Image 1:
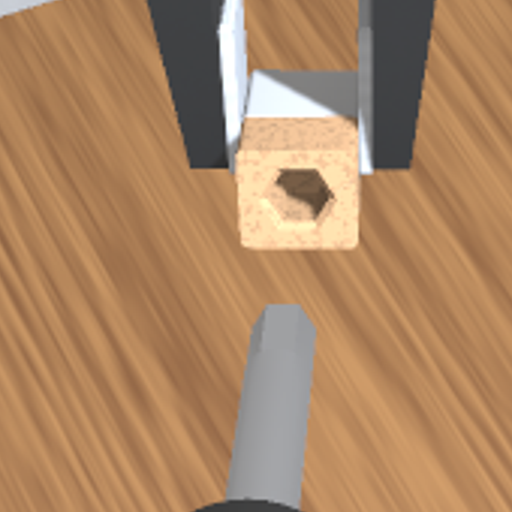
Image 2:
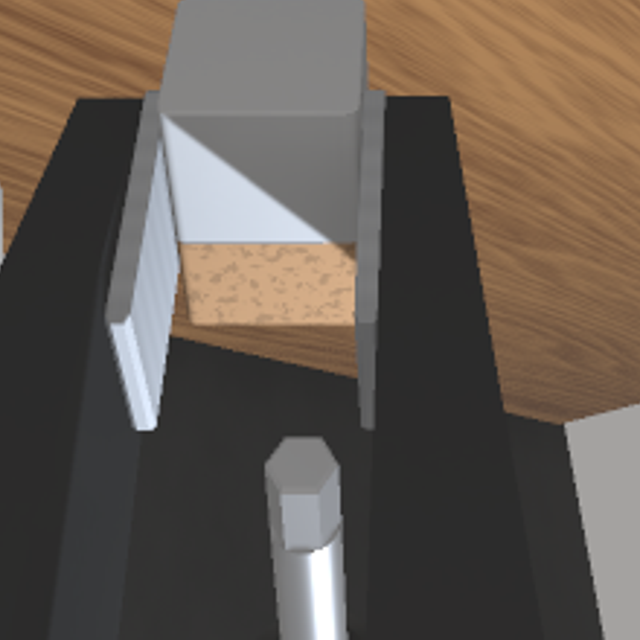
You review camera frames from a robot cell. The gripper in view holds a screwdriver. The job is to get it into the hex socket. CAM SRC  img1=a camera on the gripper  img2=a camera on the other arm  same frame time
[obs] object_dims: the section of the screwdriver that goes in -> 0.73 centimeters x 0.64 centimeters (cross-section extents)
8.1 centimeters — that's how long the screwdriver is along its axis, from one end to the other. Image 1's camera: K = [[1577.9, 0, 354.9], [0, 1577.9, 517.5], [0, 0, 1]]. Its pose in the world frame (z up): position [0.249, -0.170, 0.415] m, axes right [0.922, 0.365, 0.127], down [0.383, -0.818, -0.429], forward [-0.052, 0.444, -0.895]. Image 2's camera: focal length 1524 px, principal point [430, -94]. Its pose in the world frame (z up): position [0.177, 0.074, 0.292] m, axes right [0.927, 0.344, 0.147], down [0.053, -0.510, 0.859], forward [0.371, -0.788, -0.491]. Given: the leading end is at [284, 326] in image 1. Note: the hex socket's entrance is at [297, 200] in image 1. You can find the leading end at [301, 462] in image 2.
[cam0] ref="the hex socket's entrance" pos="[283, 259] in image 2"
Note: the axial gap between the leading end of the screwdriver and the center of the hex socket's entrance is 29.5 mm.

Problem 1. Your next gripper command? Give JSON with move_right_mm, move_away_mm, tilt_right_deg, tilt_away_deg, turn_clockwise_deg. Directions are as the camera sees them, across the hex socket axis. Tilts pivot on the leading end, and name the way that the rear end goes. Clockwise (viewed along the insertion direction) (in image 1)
{"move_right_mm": 0.0, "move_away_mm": -0.1, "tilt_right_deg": 1, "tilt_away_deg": 0, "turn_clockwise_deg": 0}
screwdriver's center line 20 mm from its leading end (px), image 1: [271, 431]
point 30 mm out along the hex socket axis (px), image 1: [284, 328]
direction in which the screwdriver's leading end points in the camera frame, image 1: [0.03, -0.64, 0.77]
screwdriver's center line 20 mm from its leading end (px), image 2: [309, 575]
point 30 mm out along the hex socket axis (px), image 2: [301, 465]
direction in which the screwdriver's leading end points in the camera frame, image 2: [0.01, -0.81, -0.58]
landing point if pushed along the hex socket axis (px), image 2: [283, 259]
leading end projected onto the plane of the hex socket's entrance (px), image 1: [297, 200]
